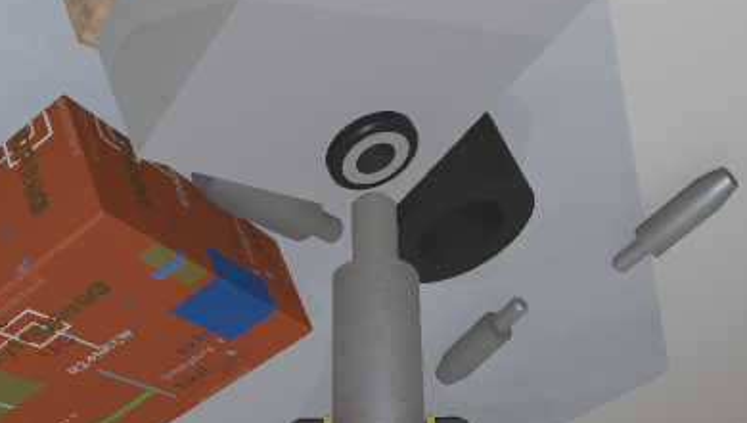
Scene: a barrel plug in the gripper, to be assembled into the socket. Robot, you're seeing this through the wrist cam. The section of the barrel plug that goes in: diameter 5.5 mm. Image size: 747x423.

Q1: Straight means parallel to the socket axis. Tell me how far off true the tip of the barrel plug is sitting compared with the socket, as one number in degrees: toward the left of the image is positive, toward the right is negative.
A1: -20°
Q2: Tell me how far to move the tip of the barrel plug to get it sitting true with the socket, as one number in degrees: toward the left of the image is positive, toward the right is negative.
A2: 20°
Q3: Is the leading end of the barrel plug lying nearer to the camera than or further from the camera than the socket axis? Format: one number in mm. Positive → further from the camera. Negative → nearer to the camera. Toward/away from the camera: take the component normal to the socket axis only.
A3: -11.1
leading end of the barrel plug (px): (373, 201)
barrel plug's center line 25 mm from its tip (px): (377, 387)
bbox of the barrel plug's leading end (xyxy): [358, 191, 389, 210]
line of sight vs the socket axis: 54°
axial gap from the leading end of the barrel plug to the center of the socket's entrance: 13.6 mm
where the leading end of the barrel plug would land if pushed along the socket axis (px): (335, 120)
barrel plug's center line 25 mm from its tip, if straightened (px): (454, 371)
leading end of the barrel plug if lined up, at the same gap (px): (412, 234)
